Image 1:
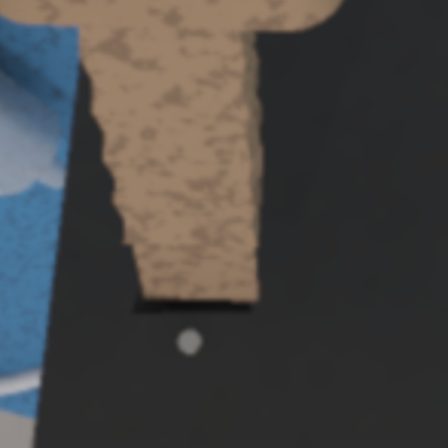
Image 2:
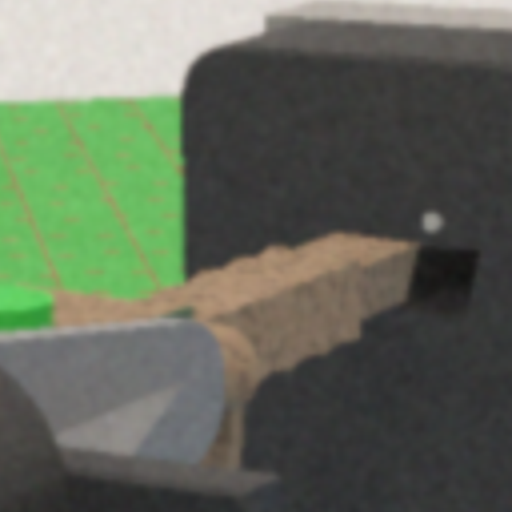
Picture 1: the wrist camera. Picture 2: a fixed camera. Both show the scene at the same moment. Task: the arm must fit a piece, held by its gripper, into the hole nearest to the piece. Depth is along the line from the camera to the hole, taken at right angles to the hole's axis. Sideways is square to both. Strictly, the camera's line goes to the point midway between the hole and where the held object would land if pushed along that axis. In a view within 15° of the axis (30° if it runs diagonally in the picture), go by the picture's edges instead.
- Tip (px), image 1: [204, 265]
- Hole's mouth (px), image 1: [193, 273]
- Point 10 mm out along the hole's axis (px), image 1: [182, 230]
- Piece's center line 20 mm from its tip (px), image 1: [190, 164]
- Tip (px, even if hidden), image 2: [378, 267]
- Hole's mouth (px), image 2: [433, 280]
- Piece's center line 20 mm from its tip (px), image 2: [288, 303]
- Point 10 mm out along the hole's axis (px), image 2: [395, 298]
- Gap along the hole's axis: 9.6 mm
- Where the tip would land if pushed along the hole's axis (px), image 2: [415, 250]
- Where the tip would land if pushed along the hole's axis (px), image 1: [214, 305]
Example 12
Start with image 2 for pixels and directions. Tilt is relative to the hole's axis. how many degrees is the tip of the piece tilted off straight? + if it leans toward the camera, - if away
+2°
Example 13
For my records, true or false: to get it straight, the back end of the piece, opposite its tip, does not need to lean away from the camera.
True
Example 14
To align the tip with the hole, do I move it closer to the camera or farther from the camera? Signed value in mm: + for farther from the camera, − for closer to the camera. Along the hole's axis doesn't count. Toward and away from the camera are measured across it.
-0.5
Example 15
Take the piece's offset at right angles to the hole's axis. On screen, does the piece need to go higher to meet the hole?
No
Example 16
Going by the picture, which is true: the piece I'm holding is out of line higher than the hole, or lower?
higher
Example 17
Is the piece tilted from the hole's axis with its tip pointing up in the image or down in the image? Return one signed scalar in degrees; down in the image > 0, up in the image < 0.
1
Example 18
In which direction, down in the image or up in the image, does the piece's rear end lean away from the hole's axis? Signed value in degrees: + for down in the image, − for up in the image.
-1
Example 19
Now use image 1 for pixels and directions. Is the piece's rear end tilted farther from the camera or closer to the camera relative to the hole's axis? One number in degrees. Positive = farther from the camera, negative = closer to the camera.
-1
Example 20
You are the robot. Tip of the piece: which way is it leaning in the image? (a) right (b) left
b
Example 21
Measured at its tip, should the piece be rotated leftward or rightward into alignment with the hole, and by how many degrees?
Rightward, 2°
